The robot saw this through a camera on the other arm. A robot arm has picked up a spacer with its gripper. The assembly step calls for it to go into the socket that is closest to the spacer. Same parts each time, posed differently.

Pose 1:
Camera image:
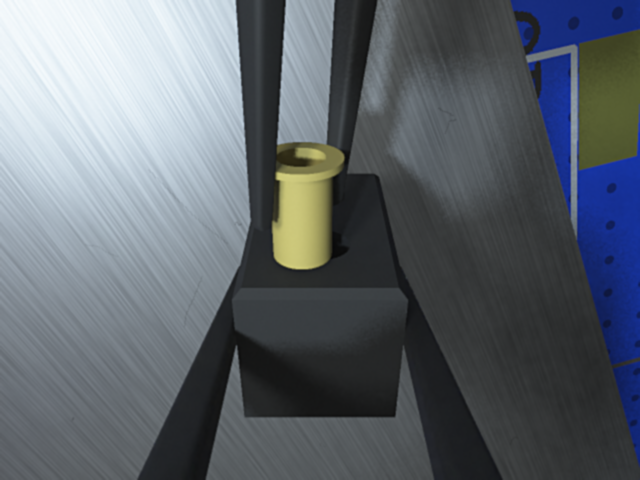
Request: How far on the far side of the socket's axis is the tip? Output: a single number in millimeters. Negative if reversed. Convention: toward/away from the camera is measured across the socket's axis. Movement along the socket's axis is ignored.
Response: -6.9

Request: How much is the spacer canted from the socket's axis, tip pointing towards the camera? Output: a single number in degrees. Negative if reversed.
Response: 0.0
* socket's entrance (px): [321, 244]
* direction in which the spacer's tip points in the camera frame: [0.00, 0.86, 0.51]
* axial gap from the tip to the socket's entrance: 1.3 mm

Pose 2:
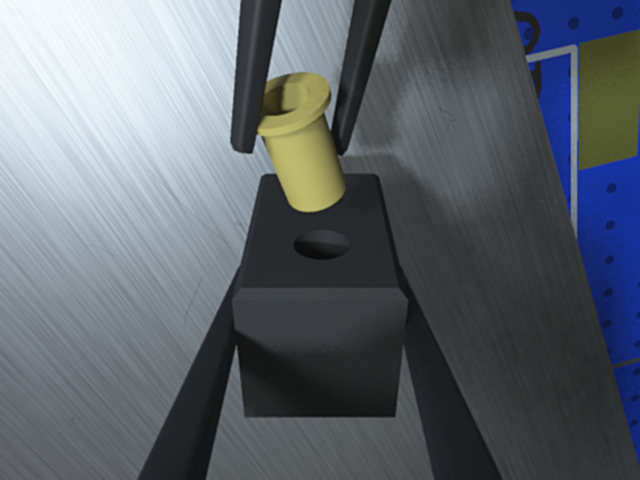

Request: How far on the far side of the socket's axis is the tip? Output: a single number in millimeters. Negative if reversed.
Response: -4.2

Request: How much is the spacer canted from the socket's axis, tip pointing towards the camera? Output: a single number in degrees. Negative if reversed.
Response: -16.1
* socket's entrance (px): [321, 244]
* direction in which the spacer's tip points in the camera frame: [0.26, 0.66, 0.71]
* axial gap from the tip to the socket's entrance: 20.4 mm

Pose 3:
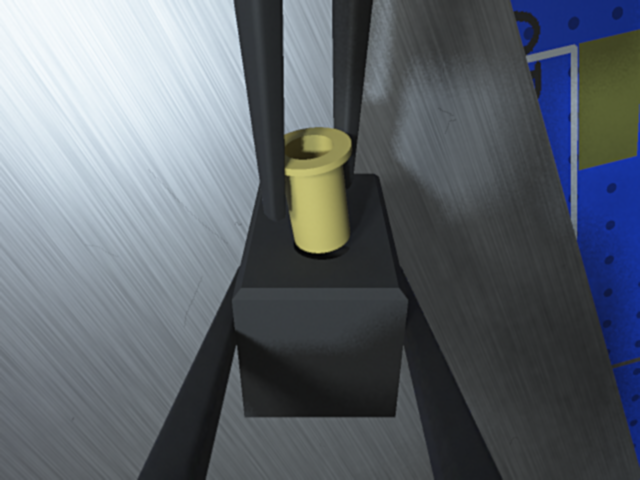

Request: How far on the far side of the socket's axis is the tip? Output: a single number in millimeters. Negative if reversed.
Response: 0.1

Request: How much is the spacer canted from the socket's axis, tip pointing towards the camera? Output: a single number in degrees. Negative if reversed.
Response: -7.6
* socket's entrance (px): [321, 244]
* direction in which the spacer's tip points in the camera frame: [0.13, 0.78, 0.62]
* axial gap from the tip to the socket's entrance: 3.4 mm

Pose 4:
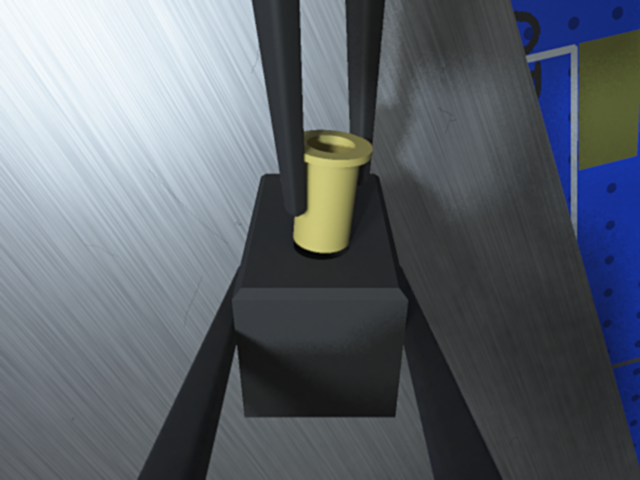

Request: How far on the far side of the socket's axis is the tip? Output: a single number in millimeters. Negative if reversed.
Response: -0.1

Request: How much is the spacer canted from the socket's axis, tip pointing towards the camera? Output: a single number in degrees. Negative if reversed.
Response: 0.2
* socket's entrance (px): [321, 244]
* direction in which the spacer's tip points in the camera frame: [-0.09, 0.86, 0.51]
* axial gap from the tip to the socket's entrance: 2.5 mm

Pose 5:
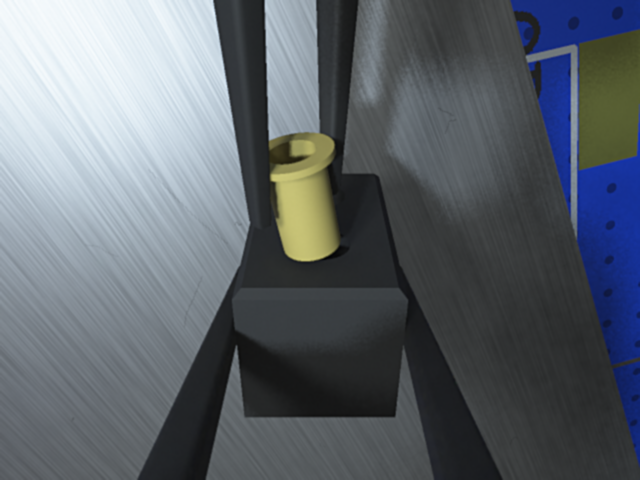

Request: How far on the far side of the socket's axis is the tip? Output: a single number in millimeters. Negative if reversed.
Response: -4.9

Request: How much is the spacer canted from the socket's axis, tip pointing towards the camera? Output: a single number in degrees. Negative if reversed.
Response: -5.1
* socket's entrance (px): [321, 244]
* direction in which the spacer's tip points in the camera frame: [0.18, 0.80, 0.58]
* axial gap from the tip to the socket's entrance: 3.5 mm

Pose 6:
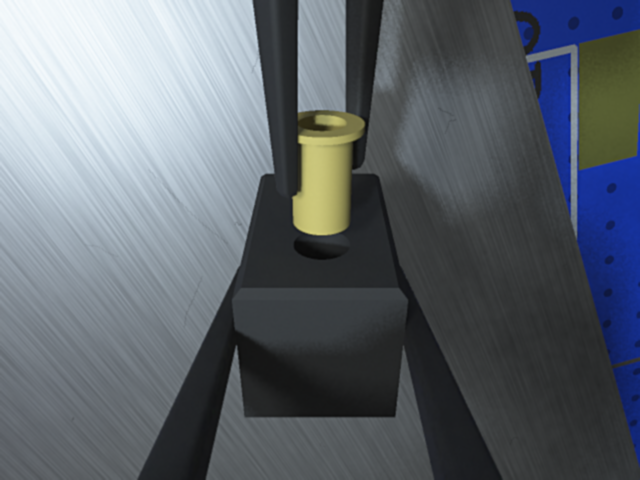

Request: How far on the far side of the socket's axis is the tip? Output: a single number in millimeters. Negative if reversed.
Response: 0.0

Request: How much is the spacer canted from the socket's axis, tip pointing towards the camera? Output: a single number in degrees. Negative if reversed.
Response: 0.0
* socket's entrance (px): [321, 244]
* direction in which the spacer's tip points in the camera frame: [0.00, 0.86, 0.51]
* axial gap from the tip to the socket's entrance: 8.3 mm

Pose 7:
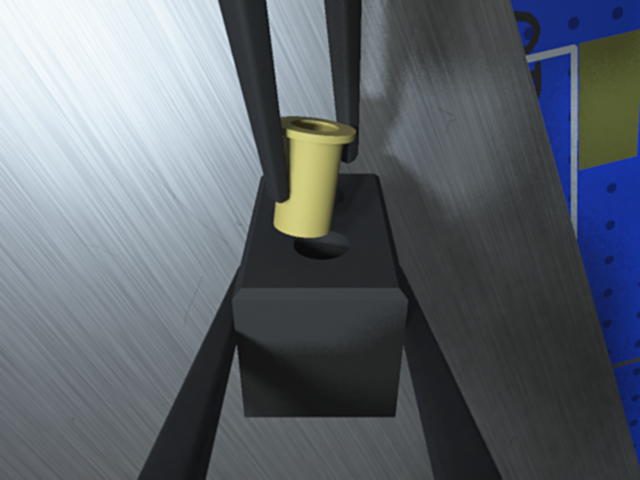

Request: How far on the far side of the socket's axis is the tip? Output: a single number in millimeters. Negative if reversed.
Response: -0.9

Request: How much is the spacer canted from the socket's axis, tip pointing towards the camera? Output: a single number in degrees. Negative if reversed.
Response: 7.0
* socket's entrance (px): [321, 244]
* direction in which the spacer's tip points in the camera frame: [-0.13, 0.91, 0.40]
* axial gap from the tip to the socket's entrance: 7.1 mm

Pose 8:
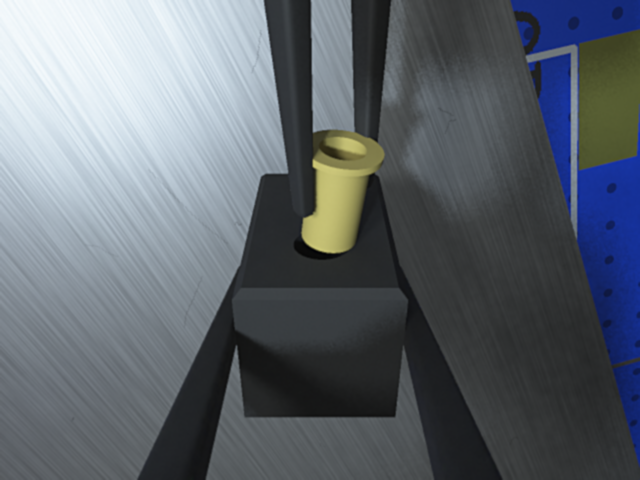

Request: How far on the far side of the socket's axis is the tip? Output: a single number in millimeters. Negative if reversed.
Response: 2.4

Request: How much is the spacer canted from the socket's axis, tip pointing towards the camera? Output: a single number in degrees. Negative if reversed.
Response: -6.5
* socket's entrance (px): [321, 244]
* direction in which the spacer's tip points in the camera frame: [-0.12, 0.79, 0.60]
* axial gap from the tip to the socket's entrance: 1.8 mm
